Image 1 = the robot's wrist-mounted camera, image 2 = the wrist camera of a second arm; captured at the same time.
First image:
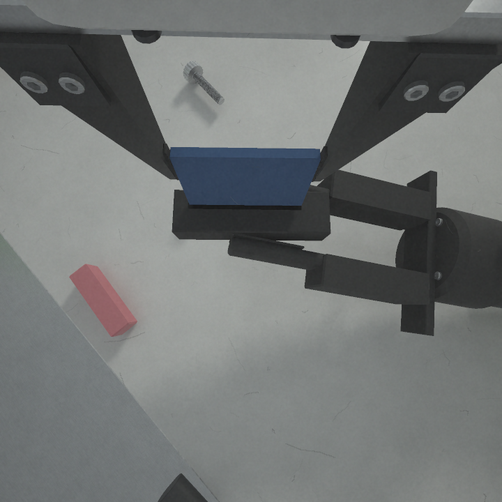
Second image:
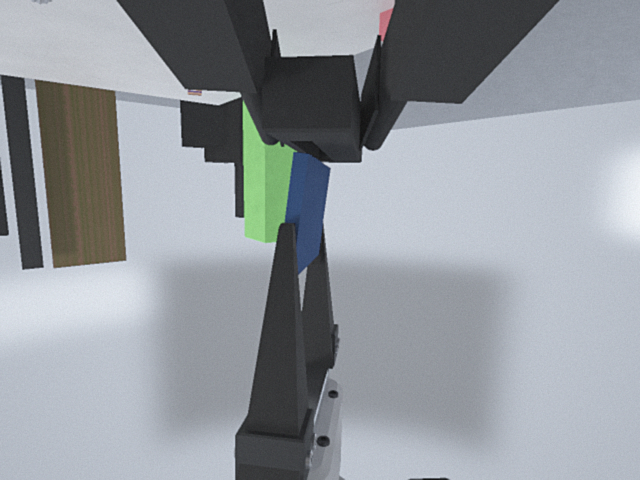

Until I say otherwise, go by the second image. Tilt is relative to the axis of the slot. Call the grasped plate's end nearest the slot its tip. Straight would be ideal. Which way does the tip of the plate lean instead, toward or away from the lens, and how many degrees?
Toward the lens, 2°
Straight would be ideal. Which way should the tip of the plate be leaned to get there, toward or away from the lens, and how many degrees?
Away from the lens, 2°
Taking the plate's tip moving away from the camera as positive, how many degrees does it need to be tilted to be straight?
2°
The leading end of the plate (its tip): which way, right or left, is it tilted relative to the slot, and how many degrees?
Right, 7°
